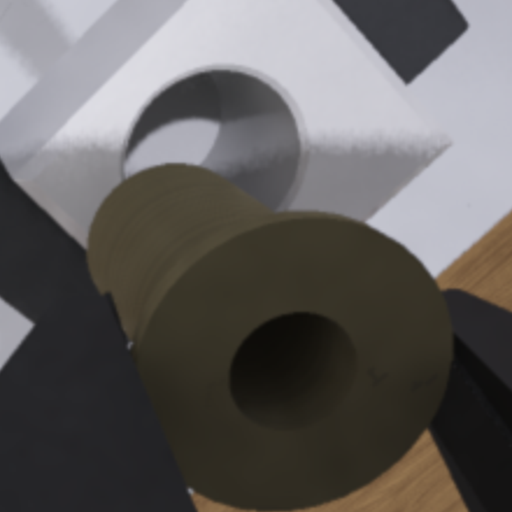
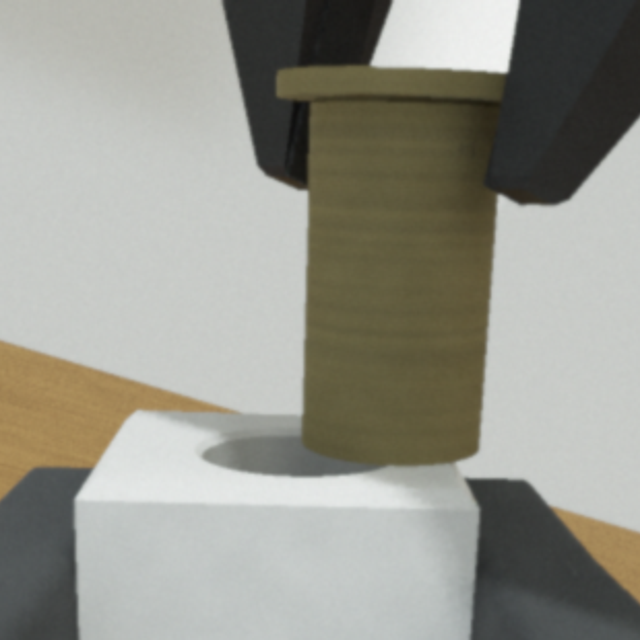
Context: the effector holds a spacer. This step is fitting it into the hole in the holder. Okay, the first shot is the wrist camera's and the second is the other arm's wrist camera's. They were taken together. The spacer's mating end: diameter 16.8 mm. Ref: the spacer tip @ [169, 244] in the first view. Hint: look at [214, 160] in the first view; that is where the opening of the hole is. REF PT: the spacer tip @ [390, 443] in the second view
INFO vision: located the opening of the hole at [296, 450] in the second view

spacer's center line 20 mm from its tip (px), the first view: [233, 311]
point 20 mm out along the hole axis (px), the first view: [291, 210]
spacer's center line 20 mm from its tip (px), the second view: [401, 227]
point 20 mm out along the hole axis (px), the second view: [302, 228]
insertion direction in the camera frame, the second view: [-0.03, 0.95, 0.30]
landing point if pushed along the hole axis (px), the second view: [389, 445]
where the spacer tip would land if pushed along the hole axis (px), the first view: [168, 244]

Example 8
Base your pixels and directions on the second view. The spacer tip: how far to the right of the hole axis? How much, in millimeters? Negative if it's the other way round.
8.7

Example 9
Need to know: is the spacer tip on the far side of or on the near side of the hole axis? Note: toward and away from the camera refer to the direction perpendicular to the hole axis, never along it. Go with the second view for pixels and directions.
far side

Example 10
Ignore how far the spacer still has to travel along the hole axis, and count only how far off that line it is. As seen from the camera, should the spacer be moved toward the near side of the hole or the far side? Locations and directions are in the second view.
near
